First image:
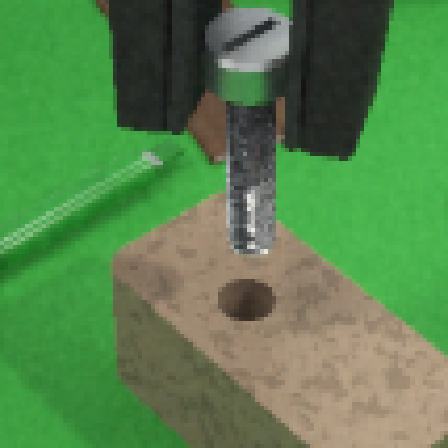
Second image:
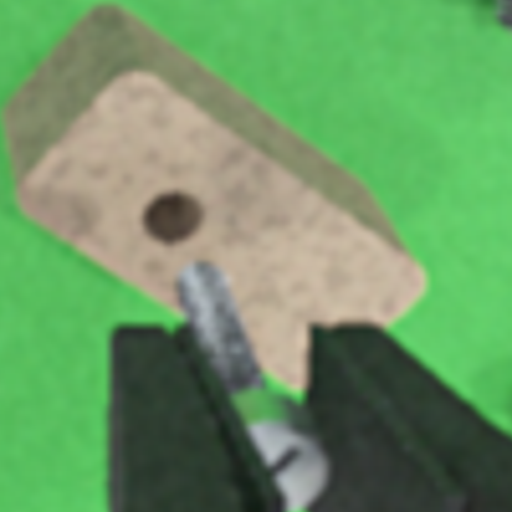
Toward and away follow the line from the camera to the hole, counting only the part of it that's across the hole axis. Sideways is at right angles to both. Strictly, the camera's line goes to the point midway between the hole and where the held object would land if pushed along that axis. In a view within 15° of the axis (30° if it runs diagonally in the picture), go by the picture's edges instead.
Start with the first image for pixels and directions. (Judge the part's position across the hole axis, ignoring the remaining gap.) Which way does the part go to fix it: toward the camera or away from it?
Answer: Away from the camera, 1 mm.
